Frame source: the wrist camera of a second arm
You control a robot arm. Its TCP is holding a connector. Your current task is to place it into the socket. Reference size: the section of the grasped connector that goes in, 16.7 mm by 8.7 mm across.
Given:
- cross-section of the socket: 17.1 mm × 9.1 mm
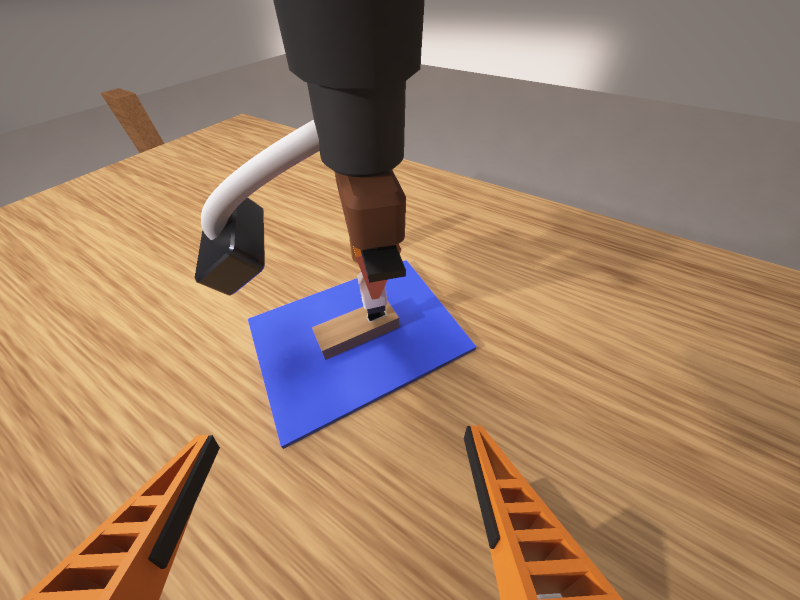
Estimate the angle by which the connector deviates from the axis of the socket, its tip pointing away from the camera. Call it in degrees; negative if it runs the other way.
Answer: +2
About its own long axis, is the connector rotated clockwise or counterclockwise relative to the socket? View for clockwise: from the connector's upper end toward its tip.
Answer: clockwise
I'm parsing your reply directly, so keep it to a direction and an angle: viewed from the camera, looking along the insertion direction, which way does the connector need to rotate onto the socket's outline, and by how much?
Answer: counterclockwise 14°
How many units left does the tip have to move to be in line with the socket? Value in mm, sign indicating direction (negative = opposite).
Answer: +1
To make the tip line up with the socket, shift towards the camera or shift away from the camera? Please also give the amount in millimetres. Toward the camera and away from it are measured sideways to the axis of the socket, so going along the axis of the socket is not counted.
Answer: 1 mm away
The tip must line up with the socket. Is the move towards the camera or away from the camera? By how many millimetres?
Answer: 1 mm away
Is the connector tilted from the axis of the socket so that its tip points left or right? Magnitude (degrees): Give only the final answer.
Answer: 2° right
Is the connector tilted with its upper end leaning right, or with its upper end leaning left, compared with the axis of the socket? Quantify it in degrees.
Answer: 2° left
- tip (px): [376, 309]
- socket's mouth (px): [376, 314]
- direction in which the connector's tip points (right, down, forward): [0.03, 0.61, 0.79]
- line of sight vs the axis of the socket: 37°
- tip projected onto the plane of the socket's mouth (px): [376, 315]
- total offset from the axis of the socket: 1 mm
